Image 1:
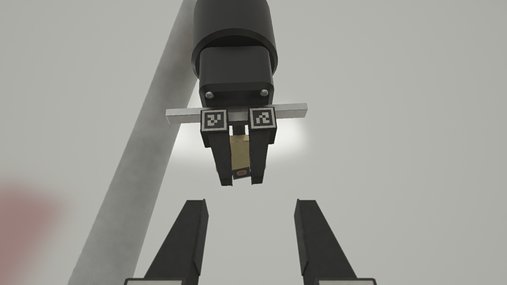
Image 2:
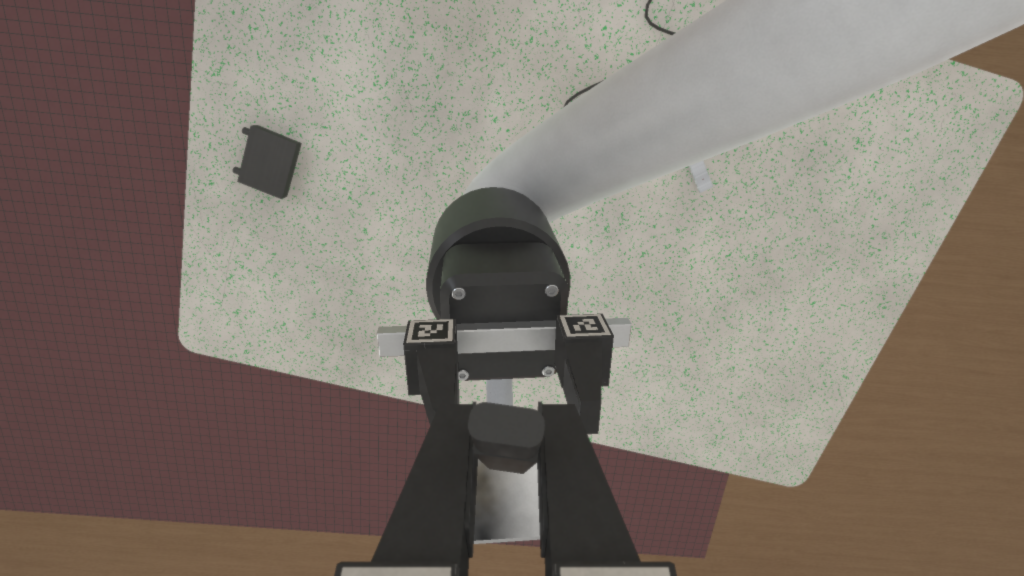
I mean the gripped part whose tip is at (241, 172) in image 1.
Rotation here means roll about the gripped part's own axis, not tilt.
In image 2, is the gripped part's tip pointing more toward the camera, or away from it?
away
